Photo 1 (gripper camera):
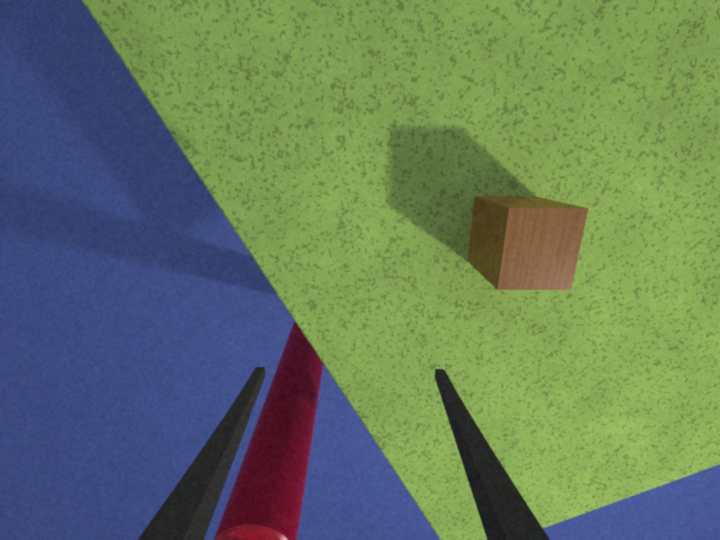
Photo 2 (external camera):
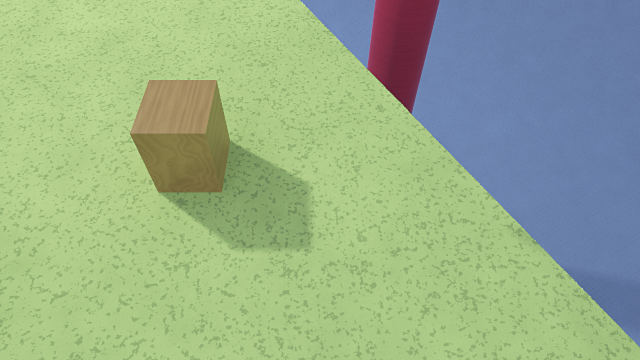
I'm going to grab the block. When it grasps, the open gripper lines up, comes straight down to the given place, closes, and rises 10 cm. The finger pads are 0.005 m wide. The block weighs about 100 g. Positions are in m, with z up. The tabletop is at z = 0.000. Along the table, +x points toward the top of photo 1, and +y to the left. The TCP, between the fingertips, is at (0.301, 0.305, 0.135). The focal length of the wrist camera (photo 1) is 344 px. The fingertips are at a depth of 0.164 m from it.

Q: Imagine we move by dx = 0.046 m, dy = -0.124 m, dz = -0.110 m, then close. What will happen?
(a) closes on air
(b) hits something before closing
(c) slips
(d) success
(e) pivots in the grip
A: d

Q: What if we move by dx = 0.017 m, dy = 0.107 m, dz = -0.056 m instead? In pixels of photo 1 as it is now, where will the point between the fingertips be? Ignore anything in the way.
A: (177, 294)

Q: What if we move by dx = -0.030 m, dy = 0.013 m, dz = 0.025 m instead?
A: (320, 465)
